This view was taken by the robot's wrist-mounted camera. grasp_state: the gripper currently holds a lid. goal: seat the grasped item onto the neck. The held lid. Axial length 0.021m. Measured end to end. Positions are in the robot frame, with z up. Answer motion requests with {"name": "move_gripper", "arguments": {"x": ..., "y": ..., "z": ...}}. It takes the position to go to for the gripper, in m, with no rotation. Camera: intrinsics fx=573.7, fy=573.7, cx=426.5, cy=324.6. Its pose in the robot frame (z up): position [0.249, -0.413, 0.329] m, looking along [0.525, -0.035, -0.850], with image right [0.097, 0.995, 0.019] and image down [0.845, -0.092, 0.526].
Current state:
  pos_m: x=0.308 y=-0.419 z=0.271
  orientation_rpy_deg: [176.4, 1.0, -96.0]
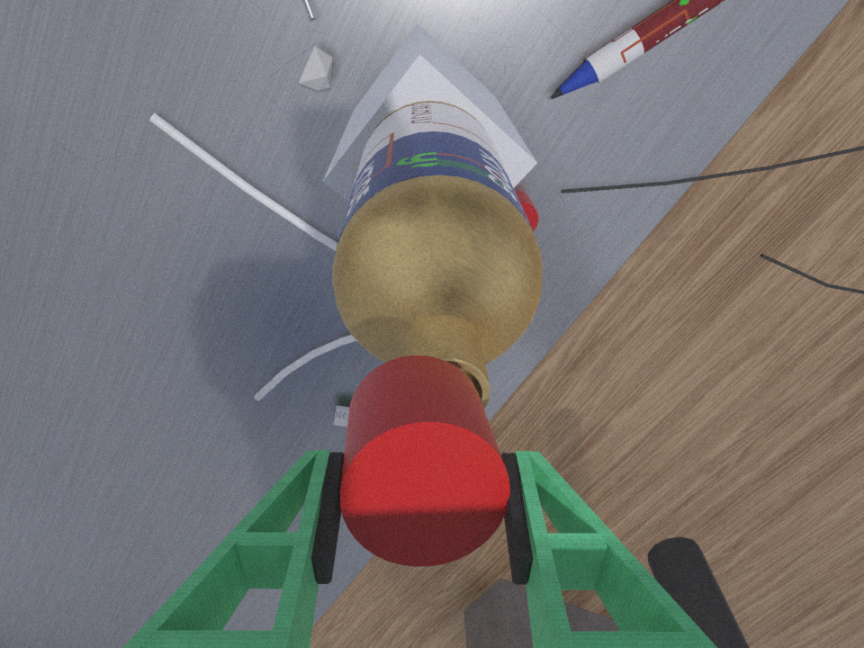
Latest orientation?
[176.4, 1.0, -96.0]
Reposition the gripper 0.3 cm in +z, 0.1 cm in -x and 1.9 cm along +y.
{"name": "move_gripper", "arguments": {"x": 0.307, "y": -0.400, "z": 0.274}}
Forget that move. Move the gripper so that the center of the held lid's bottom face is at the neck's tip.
{"name": "move_gripper", "arguments": {"x": 0.310, "y": -0.414, "z": 0.265}}
